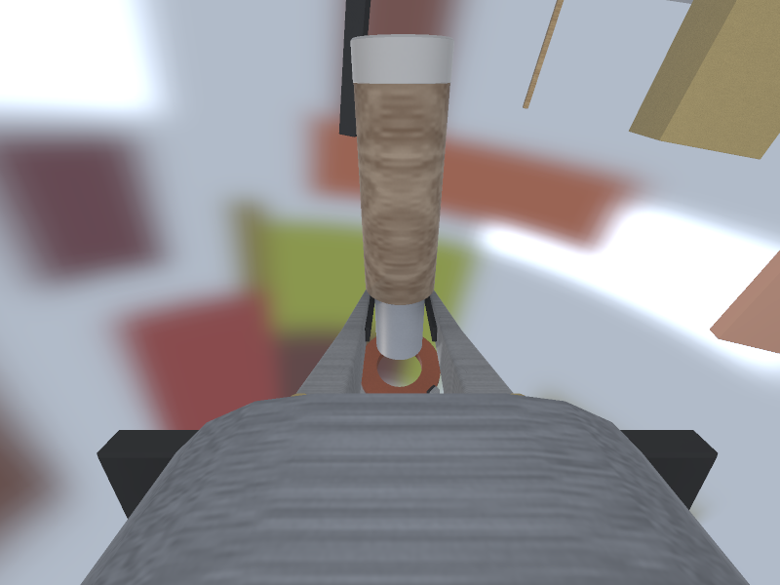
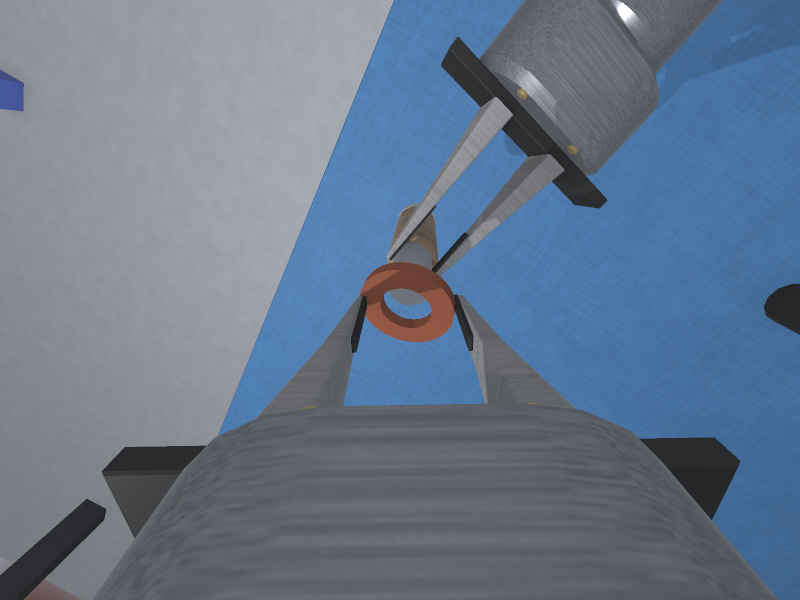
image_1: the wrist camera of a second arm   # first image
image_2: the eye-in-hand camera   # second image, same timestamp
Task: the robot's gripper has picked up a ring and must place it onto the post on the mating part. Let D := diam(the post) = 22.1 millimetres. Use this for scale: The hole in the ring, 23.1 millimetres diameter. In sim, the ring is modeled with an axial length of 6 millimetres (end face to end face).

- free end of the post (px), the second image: (409, 285)
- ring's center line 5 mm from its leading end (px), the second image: (406, 308)
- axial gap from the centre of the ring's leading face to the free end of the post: 15.0 mm
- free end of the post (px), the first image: (399, 343)
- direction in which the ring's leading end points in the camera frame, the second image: [0.24, -0.64, 0.73]
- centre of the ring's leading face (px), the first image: (399, 365)
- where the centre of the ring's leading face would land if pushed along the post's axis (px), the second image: (410, 286)
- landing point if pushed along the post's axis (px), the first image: (399, 343)
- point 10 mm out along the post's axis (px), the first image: (399, 358)
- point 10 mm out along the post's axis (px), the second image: (408, 295)
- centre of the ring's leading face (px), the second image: (408, 300)
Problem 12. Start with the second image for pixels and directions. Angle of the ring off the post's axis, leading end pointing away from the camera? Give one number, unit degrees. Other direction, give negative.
-15
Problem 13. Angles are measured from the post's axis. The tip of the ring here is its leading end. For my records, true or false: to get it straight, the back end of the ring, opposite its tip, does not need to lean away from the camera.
True
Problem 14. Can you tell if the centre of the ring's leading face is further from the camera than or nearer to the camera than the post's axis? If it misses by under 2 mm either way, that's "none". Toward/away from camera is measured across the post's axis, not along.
none
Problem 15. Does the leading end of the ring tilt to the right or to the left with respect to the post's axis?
right
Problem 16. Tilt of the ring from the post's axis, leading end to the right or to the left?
right
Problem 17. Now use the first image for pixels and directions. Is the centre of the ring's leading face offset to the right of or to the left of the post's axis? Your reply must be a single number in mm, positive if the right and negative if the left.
0.2
